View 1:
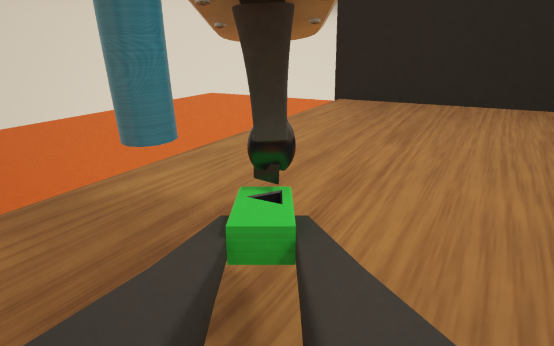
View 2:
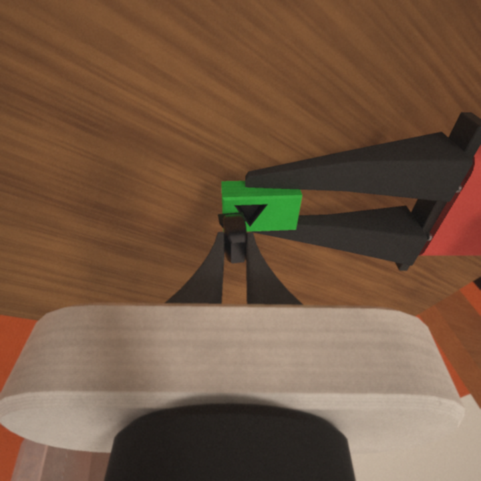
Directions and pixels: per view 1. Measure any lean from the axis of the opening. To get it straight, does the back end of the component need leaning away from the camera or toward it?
Away from the camera
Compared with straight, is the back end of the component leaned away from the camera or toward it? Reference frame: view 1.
Toward the camera
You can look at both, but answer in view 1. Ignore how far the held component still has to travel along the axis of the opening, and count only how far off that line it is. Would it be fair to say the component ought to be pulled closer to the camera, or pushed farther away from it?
pulled
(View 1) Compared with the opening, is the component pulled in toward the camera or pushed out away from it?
Pushed out
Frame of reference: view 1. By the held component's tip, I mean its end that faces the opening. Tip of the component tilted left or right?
Left
